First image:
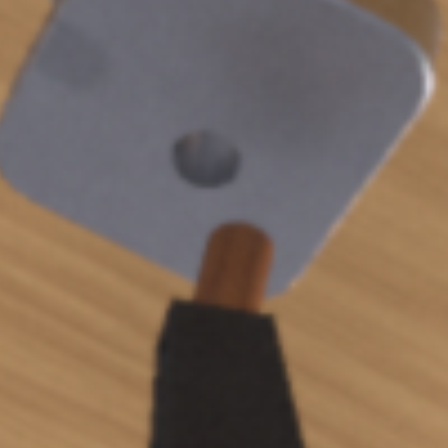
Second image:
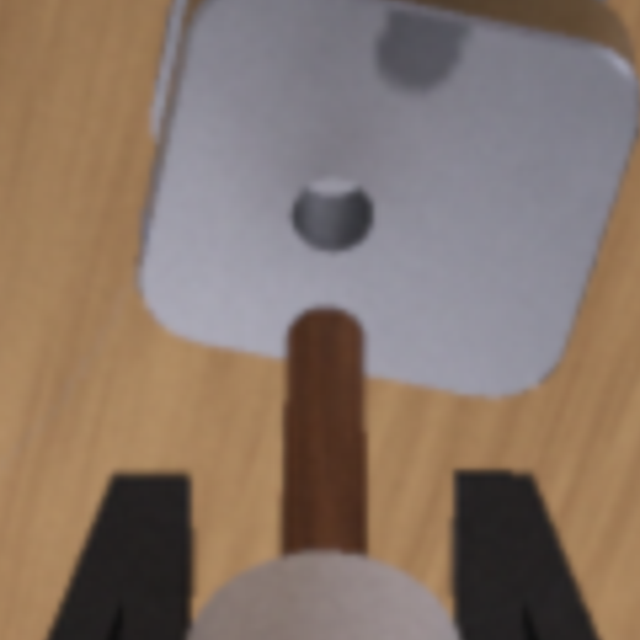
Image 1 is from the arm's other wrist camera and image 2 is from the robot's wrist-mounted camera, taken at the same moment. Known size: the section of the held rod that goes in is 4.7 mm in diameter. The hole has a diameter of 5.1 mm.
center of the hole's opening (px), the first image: x=205, y=159
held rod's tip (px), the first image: x=240, y=248
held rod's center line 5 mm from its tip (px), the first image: x=229, y=294
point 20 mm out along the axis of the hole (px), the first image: x=155, y=339
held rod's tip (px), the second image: x=325, y=340
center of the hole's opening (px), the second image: x=332, y=216
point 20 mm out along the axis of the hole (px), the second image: x=334, y=393
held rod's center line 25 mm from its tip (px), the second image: x=323, y=592
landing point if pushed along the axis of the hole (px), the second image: x=325, y=273
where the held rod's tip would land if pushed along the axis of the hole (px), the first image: x=257, y=180
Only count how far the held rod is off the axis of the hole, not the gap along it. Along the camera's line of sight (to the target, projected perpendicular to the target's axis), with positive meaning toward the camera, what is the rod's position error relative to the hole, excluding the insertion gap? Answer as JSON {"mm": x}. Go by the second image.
{"mm": -4.0}
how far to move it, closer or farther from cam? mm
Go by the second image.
closer, 4.0 mm
